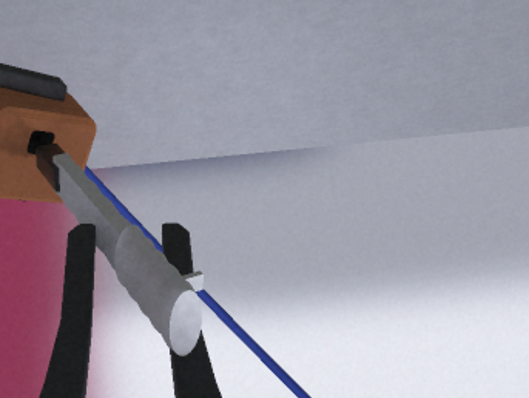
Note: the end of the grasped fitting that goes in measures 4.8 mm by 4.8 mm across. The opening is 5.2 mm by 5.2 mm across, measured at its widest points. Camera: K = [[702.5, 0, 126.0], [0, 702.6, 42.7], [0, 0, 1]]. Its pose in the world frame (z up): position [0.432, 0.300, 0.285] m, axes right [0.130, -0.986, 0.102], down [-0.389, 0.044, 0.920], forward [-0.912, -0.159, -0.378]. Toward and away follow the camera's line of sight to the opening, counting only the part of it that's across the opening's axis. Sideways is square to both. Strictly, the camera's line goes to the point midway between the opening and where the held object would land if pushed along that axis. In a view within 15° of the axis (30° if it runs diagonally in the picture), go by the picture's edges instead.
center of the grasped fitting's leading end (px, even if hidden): [45, 153]
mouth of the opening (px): [40, 143]
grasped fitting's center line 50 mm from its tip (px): [162, 295]
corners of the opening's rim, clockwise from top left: [32, 129], [56, 132], [49, 155], [25, 153]
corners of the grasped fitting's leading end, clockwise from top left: [36, 146], [54, 143], [54, 160], [37, 163]
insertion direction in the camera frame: [-0.39, -0.30, 0.87]
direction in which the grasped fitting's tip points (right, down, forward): [-0.42, -0.26, 0.87]
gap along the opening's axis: 2.5 mm
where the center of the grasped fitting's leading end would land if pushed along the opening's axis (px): [42, 148]

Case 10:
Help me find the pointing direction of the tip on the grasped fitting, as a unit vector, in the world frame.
[-0.75, 0.27, -0.61]

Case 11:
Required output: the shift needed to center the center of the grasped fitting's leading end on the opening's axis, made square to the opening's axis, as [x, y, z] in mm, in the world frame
[0.8, 0.2, -0.9]

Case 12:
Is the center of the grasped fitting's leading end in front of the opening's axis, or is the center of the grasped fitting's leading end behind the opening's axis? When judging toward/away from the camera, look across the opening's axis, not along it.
behind

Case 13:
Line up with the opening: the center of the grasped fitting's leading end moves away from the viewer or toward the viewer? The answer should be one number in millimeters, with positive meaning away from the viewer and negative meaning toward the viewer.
-1.2

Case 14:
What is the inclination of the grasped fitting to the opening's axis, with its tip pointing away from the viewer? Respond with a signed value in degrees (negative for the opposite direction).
1

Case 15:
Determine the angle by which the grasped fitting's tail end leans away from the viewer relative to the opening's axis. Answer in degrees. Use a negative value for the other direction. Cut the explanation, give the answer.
-1

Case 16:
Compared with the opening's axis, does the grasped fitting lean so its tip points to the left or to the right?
left

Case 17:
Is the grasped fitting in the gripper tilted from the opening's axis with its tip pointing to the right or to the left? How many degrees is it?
left, 3°

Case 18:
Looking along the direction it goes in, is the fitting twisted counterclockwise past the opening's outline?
Yes.
